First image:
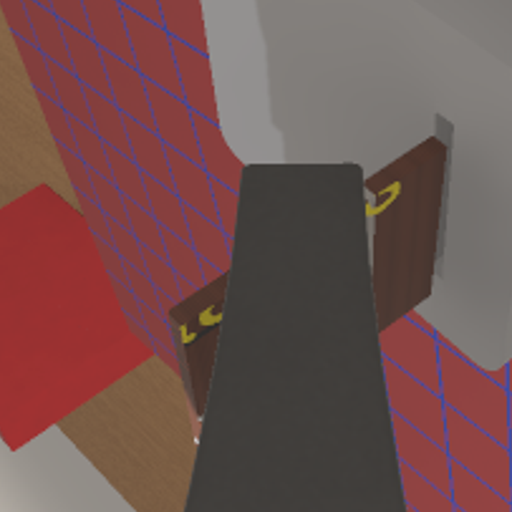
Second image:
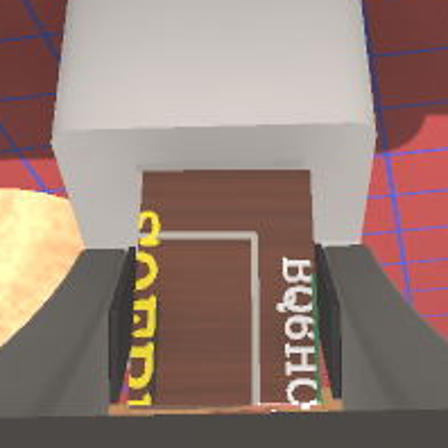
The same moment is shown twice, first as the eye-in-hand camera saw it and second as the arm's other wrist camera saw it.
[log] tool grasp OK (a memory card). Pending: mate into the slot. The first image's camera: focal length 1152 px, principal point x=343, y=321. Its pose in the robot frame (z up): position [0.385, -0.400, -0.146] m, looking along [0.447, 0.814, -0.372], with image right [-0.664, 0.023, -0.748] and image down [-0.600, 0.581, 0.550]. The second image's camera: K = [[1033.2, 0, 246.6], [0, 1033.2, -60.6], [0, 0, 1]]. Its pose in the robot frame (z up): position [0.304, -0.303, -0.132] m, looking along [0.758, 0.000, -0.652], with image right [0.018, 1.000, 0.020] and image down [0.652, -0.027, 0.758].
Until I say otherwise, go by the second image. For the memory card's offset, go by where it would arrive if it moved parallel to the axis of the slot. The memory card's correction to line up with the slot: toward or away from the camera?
Away
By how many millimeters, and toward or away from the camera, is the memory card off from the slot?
1 mm toward the camera.
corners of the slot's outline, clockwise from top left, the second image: x=135, y=163, x=303, y=159, x=303, y=167, x=137, y=172
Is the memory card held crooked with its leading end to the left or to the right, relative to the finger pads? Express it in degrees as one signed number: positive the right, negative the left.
1
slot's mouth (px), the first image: x=439, y=202
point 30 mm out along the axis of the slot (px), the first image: x=213, y=362
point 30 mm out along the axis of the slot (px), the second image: x=220, y=378
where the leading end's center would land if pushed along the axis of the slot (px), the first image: x=443, y=212
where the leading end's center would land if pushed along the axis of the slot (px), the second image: x=226, y=162
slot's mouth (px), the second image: x=219, y=165
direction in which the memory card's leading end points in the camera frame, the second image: [-0.01, -0.76, 0.65]
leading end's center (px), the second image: x=226, y=173
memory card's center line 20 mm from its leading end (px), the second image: x=225, y=310
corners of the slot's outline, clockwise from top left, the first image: x=435, y=111, x=453, y=124, x=442, y=279, x=426, y=266
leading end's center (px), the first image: x=432, y=220
